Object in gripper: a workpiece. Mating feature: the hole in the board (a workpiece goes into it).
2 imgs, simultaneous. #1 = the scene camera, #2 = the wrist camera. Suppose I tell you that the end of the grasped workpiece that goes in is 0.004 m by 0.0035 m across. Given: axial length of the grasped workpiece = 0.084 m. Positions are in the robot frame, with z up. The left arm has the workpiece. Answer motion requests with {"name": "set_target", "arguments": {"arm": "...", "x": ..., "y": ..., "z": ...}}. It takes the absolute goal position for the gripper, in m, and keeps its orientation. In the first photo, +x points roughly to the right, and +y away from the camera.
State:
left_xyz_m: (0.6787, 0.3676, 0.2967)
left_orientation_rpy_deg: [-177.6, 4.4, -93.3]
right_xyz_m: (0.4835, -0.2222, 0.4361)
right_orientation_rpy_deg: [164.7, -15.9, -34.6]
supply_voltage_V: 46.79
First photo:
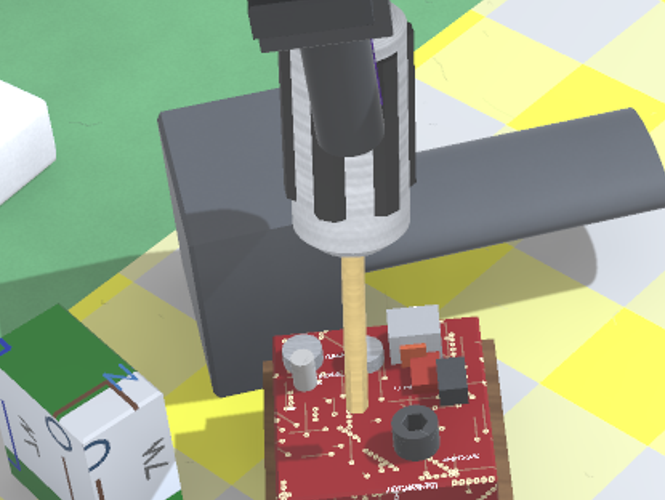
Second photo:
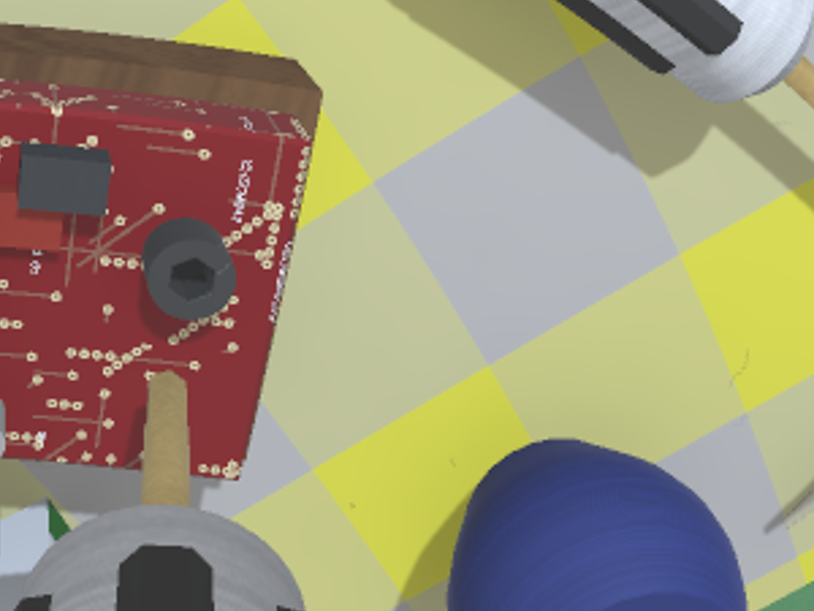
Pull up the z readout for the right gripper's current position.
0.4361
